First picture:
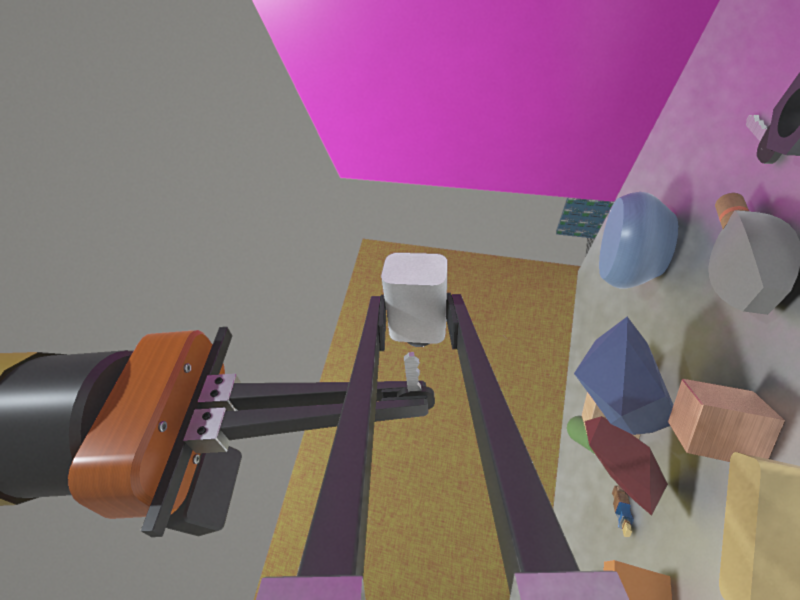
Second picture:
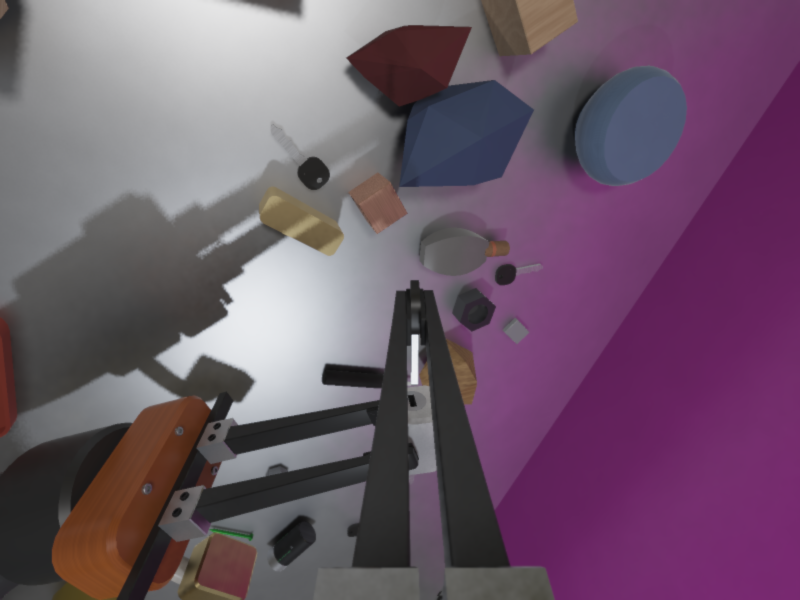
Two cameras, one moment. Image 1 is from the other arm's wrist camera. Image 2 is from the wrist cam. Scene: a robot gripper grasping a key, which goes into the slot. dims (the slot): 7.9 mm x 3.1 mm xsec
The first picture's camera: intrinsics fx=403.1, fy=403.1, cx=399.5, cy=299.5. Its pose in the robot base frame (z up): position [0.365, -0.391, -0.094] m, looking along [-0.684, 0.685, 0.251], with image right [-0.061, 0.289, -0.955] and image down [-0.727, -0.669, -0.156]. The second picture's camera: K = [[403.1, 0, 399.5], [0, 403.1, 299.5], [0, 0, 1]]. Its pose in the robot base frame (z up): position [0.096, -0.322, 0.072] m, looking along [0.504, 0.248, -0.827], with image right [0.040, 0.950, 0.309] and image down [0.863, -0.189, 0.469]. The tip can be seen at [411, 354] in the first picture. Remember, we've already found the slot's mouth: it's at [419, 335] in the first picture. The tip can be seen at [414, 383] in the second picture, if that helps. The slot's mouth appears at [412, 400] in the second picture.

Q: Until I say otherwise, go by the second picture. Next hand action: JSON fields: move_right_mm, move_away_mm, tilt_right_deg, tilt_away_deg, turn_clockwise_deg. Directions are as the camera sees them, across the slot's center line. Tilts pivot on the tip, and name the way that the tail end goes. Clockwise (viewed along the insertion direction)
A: {"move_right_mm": -0.8, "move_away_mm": 4.2, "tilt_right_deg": 0, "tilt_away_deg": -1, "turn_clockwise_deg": -9}
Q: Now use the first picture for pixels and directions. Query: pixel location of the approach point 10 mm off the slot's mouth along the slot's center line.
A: [420, 349]
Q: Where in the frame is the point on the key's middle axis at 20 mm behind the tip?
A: [413, 378]
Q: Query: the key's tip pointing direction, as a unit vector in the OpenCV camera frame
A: [-0.08, -0.70, -0.70]
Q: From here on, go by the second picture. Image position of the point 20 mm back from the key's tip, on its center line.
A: [414, 346]
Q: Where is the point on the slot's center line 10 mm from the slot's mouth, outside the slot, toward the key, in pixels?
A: [412, 384]
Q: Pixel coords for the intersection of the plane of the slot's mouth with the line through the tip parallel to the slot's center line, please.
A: [413, 407]
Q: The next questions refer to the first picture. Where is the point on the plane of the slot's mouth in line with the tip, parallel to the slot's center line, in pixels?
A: [409, 334]
